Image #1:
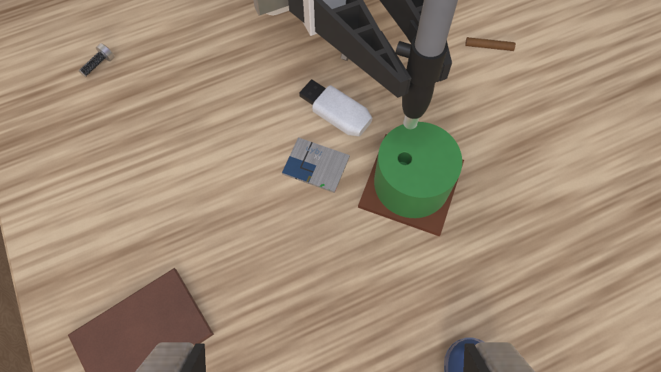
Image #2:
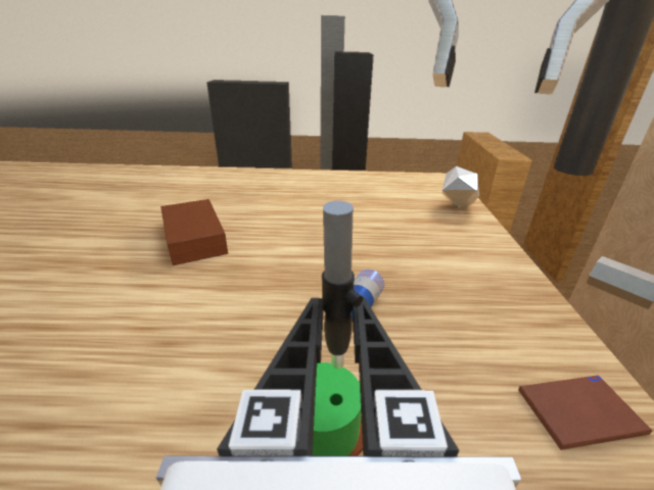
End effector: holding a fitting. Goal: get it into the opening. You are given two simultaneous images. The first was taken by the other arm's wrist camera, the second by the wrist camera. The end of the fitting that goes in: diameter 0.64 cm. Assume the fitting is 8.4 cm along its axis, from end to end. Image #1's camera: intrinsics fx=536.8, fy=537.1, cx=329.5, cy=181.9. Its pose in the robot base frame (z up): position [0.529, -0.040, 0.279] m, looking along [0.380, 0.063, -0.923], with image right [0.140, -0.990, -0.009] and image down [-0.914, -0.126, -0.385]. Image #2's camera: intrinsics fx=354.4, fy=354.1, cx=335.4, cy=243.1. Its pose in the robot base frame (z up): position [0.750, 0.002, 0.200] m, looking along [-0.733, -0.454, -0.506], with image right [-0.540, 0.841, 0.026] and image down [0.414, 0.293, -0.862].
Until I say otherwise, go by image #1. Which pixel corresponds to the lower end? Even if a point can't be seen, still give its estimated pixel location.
[409, 124]
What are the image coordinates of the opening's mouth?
[404, 158]
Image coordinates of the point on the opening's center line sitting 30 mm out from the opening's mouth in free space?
[412, 129]
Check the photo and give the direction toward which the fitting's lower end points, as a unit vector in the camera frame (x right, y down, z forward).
[0.00, 0.43, 0.90]
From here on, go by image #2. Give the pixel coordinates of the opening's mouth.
[336, 399]
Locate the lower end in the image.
[337, 364]
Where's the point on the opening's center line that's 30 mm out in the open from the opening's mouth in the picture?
[337, 359]
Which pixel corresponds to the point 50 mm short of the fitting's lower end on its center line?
[337, 283]
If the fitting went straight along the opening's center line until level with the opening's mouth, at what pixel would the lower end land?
[336, 404]
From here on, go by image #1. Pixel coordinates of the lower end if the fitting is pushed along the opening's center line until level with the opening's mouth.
[402, 153]
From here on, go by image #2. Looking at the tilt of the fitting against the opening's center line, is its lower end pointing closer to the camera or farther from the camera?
Farther
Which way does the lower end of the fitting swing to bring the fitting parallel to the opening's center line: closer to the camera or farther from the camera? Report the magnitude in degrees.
Closer, 3 degrees
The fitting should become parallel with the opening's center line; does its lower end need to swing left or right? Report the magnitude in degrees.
Left, 2 degrees
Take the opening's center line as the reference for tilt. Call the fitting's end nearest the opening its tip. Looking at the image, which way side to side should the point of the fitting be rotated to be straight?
Left
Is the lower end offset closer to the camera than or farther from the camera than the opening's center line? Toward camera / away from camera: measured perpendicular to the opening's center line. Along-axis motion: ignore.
Closer
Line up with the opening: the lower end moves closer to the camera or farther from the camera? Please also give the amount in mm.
Farther, 3 mm
